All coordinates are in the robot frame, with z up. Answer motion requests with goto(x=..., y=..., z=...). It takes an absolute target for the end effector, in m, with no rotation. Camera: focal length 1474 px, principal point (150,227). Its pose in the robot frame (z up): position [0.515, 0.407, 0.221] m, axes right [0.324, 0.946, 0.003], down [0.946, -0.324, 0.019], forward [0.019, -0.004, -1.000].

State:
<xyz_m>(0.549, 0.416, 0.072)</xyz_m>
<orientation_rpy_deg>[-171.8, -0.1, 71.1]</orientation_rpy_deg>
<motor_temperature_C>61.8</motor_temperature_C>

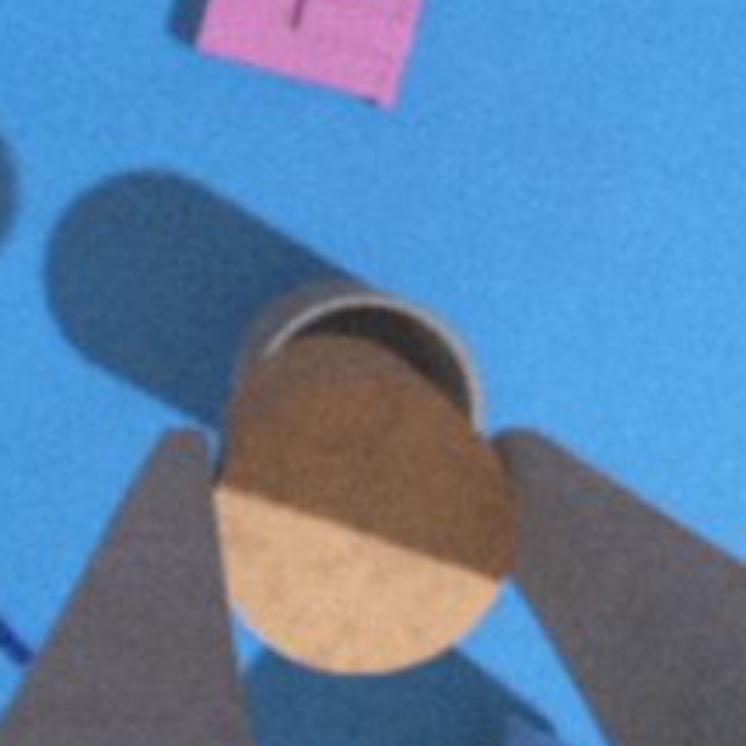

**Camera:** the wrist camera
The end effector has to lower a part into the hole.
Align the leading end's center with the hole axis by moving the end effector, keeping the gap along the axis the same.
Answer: goto(x=0.552, y=0.423, z=0.072)
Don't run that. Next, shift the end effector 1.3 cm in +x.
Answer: goto(x=0.562, y=0.416, z=0.072)
